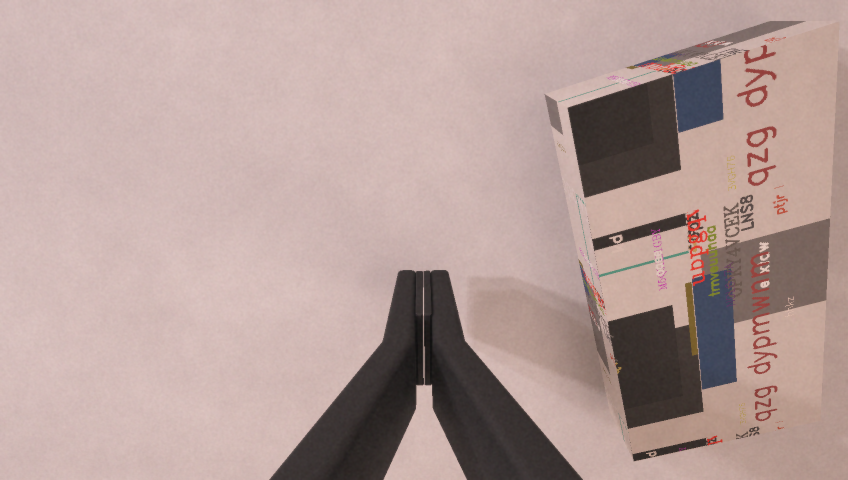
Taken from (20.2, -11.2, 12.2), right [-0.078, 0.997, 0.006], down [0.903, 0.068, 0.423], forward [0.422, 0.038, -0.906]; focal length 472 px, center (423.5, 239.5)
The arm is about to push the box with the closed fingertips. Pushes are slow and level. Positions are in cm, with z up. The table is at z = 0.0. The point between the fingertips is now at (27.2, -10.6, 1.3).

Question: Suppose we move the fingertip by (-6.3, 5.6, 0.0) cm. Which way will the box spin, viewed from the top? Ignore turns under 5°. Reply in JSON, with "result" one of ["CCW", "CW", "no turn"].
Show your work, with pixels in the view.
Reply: The push goes from (423, 303) to (698, 77).
In the view, it goes mostly right.
The center of mass is at (693, 270). Projected to the push's height, it's at (698, 274).
The push's line passes above the center of mass.
Pushing right, above the center of mass, turns it clockwise.
Answer: {"result": "CW"}

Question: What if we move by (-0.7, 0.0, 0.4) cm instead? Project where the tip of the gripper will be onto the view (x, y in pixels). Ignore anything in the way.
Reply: (425, 288)

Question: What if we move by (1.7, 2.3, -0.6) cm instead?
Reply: (494, 346)
